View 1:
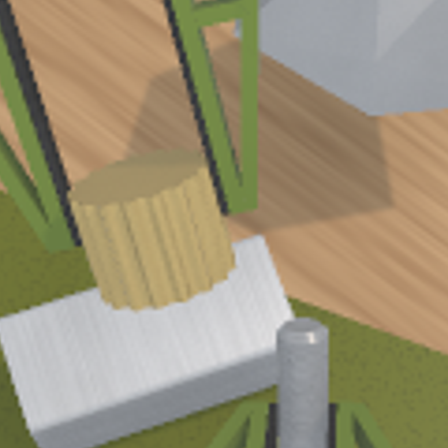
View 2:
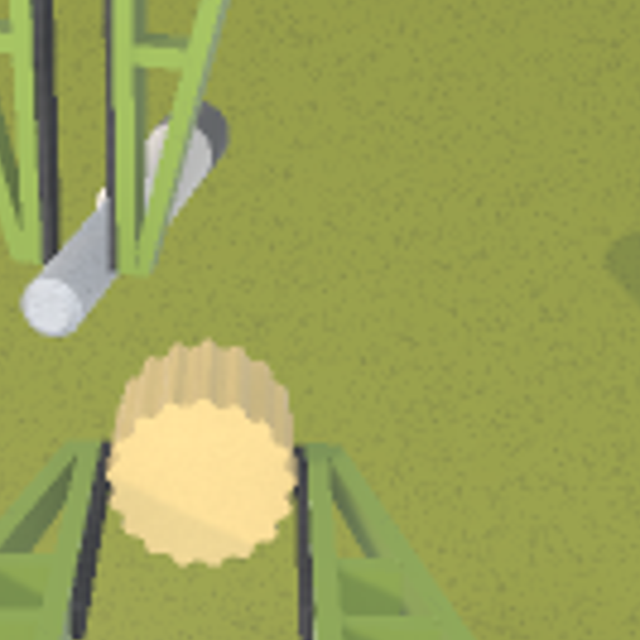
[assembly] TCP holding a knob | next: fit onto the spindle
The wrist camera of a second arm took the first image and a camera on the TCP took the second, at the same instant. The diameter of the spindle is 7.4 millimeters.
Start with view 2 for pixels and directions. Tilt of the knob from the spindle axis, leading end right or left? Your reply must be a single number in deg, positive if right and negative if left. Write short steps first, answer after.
Leading end at (205, 421)
10 mm back along its center line: (202, 460)
If it were straight, that would be at (183, 461)
The difference has a component of 18.8 px right
At about 8.77 px/mm, that's 18.8 / 8.77 = 2.1 mm
Its tail end leans asin(2.1 / 10) = 12° that way, so its leading end points left
Final answer: -12

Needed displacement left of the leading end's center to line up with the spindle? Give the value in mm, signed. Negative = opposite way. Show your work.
Leading end at (205, 421), spindle at (48, 311)
Gap along the axis ≈ 2.7 mm
Pushed straight on, it lands at (211, 411)
Its miss has a component of 160.8 px right
Scale that way ≈ 8.23 px/mm
Offset = 160.8 / 8.23 = 19.5 mm
Final answer: 19.5

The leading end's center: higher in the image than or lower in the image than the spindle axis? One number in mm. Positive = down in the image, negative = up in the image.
10.7
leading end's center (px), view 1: (168, 277)
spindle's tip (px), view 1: (302, 325)
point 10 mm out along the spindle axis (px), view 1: (302, 258)
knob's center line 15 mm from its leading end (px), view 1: (139, 182)
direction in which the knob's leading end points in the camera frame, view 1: [0.21, 0.84, 0.49]
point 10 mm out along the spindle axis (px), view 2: (19, 346)
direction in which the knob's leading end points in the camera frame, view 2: [0.02, -0.46, 0.89]
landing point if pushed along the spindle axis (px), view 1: (169, 295)

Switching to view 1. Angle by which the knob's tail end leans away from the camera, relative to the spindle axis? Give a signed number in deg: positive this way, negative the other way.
-1

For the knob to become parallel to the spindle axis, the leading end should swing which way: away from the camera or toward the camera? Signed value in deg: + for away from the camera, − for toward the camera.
-1

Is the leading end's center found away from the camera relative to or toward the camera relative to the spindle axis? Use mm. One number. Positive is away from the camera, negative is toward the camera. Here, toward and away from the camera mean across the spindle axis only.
11.8
